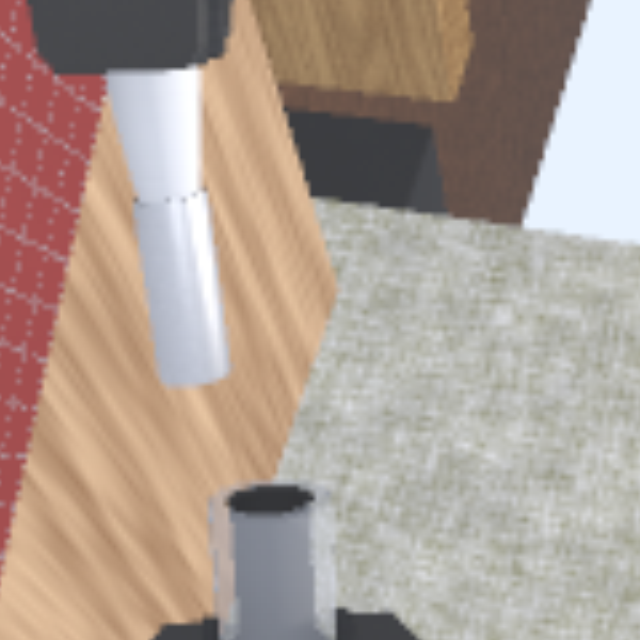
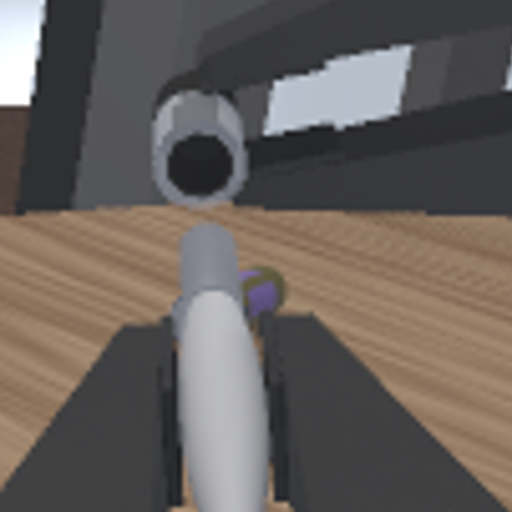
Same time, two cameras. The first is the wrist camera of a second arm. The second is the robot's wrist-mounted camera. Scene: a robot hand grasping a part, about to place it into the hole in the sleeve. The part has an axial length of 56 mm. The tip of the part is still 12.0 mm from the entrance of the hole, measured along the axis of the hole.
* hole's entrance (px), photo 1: (269, 499)
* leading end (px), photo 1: (195, 376)
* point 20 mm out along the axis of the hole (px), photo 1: (256, 285)
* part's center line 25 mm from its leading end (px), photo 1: (154, 91)
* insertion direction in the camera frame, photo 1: [0.08, 0.92, 0.38]
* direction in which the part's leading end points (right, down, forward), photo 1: [0.15, 0.91, 0.38]
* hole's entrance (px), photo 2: (199, 166)
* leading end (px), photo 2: (207, 247)
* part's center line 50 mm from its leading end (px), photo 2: (230, 494)
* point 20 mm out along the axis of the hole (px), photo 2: (204, 224)
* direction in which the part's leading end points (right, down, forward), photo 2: [0.04, -0.47, 0.88]
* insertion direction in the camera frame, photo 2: [0.06, -0.41, 0.91]
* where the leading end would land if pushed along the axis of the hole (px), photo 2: (204, 211)
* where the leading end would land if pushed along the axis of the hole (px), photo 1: (205, 500)
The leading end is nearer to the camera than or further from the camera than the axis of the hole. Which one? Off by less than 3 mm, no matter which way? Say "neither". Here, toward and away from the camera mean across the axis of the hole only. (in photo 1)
neither
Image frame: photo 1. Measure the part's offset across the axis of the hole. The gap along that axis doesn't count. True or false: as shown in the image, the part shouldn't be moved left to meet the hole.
True
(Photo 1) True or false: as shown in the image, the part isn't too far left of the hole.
False
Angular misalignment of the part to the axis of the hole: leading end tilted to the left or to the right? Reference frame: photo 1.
right
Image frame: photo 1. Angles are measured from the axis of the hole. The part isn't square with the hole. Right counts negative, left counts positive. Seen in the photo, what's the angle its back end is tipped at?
4°
